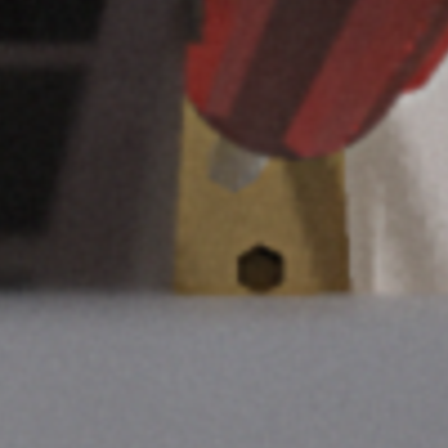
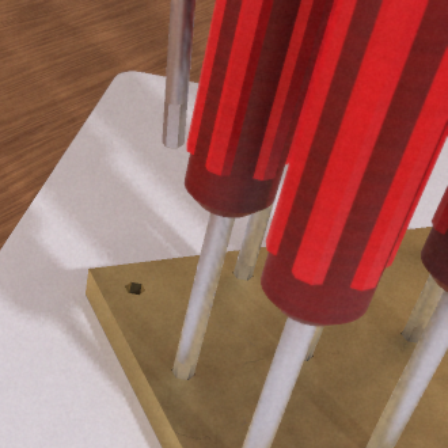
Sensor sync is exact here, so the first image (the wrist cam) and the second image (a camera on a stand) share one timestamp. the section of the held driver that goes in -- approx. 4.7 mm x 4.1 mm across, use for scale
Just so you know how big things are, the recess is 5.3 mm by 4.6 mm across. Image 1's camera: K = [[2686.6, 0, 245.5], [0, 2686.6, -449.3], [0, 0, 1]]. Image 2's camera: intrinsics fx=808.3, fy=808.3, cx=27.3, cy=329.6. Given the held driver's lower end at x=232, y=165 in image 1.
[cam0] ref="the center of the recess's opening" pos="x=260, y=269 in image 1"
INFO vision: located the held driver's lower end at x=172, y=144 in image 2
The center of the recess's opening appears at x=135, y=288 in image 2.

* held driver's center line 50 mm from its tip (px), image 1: x=287, y=45
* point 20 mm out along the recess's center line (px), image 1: x=260, y=226
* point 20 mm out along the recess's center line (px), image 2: x=147, y=220
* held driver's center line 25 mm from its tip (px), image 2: x=181, y=26
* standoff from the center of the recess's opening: 39.9 mm
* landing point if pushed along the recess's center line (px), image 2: x=145, y=290
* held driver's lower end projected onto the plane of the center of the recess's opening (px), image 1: x=237, y=258
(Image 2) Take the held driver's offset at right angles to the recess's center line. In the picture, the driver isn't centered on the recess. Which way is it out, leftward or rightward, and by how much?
Rightward, 2.5 mm
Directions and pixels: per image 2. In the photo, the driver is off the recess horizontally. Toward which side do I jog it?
The left side
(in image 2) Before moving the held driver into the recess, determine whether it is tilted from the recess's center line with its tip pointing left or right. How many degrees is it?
right, 6 degrees
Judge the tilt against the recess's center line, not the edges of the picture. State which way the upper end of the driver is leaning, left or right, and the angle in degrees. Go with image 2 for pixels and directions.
Left, 6 degrees
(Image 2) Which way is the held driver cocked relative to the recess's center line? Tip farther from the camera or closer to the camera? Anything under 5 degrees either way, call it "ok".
ok
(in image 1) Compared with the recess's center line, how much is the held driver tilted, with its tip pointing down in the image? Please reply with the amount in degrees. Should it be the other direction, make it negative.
-4
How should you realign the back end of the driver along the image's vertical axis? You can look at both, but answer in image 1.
Tilt it up
